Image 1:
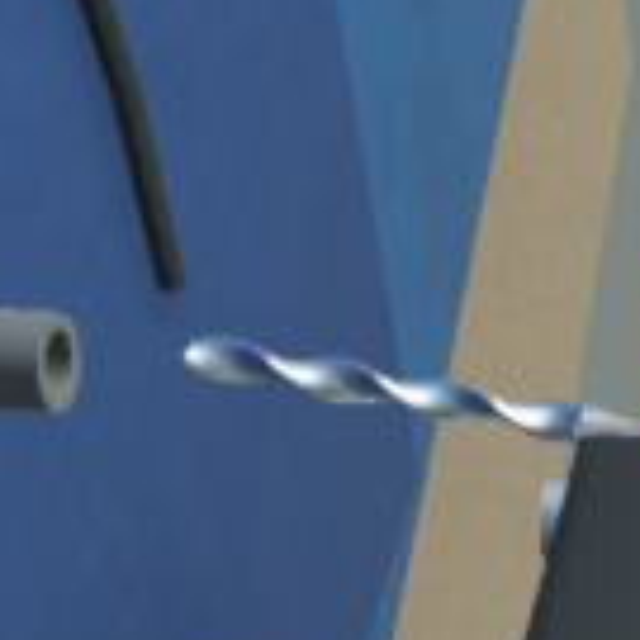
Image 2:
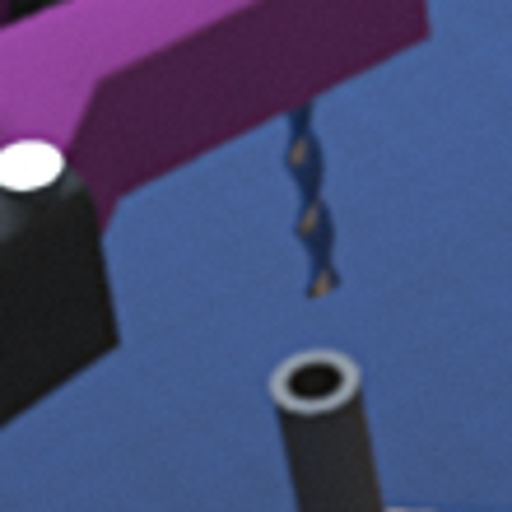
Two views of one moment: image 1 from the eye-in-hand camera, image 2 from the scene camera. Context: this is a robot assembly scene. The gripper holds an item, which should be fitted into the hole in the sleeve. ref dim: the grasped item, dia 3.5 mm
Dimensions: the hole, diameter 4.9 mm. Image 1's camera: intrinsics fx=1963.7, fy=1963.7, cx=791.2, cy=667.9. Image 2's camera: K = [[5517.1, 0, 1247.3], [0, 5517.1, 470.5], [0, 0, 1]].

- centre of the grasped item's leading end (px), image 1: (192, 352)
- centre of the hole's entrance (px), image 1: (59, 363)
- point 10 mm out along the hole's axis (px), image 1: (188, 371)
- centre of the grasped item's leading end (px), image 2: (322, 288)
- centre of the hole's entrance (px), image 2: (314, 381)
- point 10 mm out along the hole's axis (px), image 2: (297, 296)
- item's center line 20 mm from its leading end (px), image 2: (299, 131)
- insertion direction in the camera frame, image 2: [0.03, 0.72, 0.70]
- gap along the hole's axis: 9.6 mm
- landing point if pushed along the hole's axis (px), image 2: (338, 369)
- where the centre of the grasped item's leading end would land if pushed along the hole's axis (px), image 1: (70, 344)
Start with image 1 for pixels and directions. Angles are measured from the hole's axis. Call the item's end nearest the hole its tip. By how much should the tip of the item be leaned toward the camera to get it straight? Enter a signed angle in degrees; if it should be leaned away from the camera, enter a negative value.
-4°
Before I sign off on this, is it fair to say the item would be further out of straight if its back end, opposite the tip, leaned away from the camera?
Yes
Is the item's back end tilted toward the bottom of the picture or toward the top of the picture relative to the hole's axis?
down
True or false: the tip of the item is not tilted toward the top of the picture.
False
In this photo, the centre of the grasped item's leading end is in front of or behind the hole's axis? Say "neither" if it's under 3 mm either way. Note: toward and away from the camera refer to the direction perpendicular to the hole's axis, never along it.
neither
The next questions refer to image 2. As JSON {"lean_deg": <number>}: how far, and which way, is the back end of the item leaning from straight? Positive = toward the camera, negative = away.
{"lean_deg": 8}
